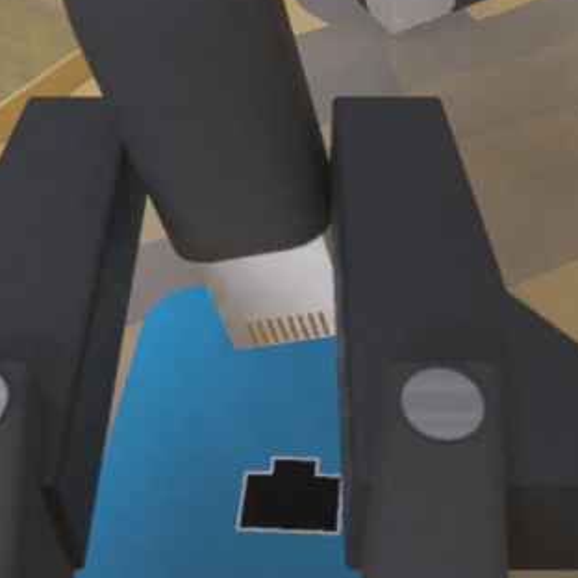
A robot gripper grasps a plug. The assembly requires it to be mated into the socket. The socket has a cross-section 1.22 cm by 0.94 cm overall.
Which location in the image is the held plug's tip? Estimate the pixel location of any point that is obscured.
(293, 316)
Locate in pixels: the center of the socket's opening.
(290, 502)
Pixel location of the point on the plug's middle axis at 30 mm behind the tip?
(205, 75)
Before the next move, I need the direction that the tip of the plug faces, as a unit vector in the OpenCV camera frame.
[0.23, 0.75, 0.62]
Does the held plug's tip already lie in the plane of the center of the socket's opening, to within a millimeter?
no
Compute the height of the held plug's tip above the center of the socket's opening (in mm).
36.8 mm
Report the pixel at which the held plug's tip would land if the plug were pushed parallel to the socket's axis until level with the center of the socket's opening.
(327, 501)
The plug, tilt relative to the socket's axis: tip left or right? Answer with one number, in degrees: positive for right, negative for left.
6.4
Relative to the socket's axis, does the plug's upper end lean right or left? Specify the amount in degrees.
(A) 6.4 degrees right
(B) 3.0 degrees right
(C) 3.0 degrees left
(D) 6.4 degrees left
D
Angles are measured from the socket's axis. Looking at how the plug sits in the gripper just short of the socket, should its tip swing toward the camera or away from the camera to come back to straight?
Its tip should swing 2.5° away from the camera.
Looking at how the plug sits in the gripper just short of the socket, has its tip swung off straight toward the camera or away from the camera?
Its tip has swung 2.5° toward the camera.
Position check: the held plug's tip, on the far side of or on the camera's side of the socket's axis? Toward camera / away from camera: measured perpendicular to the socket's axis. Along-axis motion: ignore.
camera's side
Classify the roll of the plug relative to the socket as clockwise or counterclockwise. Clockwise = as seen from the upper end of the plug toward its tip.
counterclockwise
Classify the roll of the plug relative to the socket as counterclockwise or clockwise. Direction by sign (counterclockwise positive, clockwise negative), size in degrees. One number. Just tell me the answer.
5.8
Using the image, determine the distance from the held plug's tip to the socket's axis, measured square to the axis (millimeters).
4.7 mm
